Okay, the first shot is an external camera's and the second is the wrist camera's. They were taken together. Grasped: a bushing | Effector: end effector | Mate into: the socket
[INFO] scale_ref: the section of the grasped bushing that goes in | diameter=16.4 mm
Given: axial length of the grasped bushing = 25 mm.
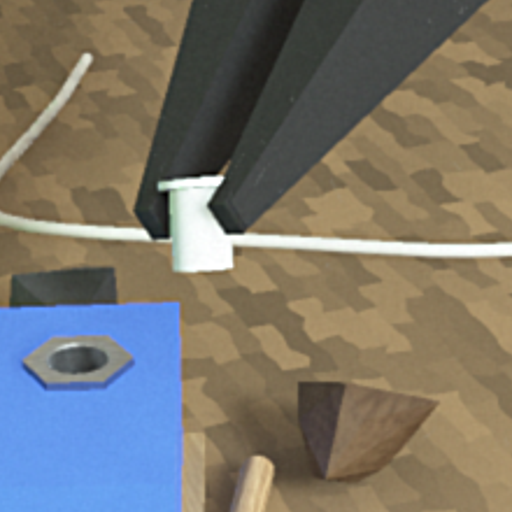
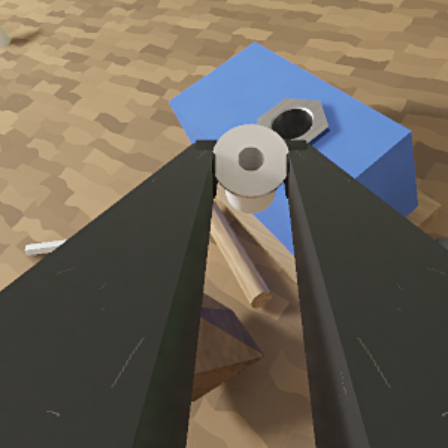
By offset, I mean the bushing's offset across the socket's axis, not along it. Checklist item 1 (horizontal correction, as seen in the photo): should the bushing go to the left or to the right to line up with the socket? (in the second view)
Right

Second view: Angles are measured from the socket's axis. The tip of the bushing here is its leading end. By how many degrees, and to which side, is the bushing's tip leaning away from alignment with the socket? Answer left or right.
11 degrees, left

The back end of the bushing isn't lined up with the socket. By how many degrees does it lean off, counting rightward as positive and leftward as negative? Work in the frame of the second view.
+11°

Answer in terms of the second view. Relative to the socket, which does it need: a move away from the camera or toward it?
away

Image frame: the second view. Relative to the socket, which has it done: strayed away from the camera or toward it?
toward

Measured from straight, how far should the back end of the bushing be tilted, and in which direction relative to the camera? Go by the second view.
21°, away from the camera

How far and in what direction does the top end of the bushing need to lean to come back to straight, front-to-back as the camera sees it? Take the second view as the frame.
21° away from the camera

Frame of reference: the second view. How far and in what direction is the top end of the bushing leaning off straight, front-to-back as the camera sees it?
21° toward the camera
